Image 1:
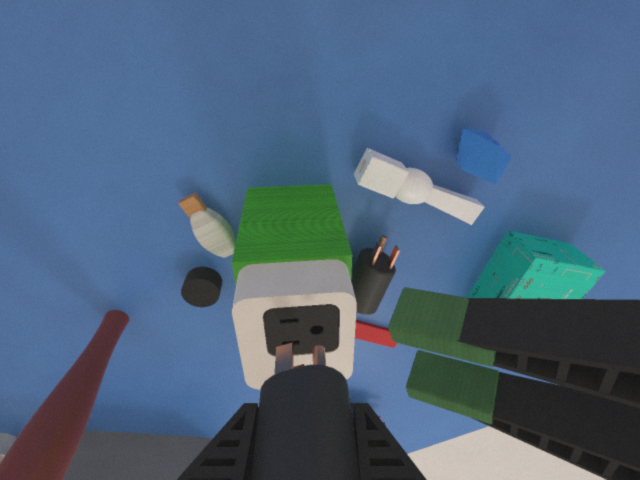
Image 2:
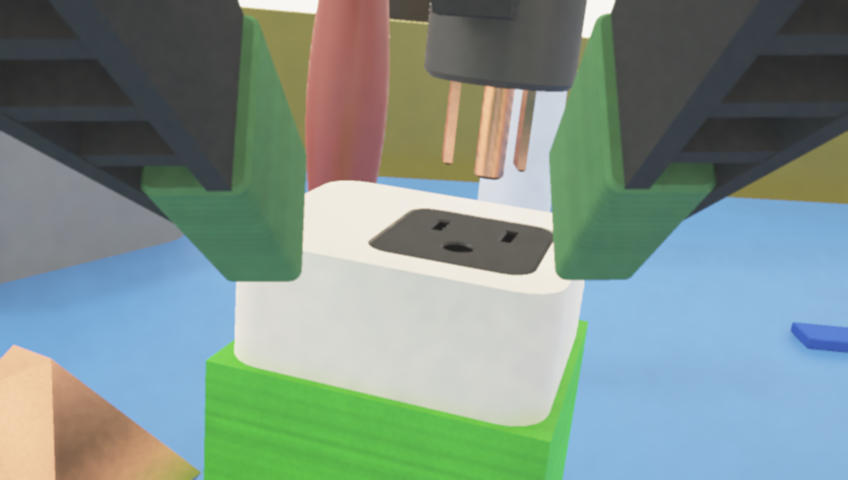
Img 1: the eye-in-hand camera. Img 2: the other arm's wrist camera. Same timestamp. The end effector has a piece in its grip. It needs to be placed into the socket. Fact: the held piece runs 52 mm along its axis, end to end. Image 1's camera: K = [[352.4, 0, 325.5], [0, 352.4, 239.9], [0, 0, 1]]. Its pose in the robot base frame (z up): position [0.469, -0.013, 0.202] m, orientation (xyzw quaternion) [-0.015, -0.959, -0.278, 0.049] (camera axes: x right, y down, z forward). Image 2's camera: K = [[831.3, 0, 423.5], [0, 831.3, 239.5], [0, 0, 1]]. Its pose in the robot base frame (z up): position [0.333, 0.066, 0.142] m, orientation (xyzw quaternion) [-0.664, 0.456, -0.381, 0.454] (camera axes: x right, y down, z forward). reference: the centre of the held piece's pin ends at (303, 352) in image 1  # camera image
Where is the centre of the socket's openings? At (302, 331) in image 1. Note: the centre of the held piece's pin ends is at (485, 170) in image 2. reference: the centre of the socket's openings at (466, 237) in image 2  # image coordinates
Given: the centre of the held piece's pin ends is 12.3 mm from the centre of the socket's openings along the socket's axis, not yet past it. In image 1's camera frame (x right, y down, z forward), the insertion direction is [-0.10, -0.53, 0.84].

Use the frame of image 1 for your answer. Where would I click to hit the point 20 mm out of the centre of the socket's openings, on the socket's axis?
(305, 373)
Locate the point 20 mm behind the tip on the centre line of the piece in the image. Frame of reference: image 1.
(304, 401)
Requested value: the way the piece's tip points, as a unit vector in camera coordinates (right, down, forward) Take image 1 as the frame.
[-0.06, -0.53, 0.84]
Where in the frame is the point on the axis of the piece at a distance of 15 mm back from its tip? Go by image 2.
(496, 81)
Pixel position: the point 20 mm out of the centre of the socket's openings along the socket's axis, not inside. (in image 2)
(479, 123)
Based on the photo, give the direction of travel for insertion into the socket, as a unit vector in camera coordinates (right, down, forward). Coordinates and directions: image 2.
[-0.09, 0.95, 0.30]
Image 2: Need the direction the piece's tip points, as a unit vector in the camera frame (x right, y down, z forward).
[-0.10, 0.96, 0.26]
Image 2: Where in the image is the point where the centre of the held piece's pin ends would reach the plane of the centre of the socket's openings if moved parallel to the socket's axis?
(477, 239)
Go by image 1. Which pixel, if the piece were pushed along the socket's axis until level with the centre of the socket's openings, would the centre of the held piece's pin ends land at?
(302, 328)
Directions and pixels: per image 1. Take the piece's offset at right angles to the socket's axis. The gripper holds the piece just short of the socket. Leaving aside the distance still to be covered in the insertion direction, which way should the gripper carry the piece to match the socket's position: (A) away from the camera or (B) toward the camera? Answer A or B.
A
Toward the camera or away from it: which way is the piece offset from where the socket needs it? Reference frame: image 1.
Toward
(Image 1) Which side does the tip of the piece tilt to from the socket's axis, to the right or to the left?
right
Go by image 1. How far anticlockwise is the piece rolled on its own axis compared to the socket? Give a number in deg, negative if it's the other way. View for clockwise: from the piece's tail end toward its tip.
17.7
